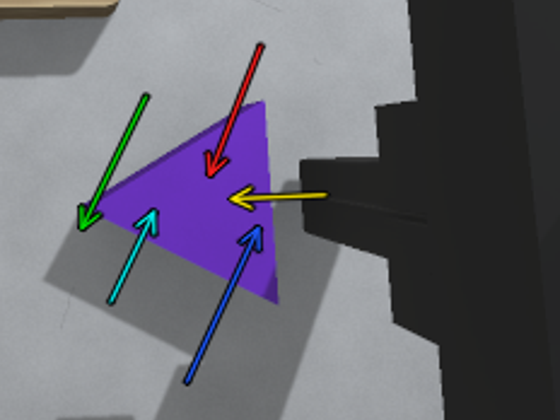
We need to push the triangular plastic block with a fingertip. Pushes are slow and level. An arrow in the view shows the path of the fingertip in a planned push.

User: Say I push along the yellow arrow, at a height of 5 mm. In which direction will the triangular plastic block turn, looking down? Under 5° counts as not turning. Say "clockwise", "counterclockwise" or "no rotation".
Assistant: no rotation
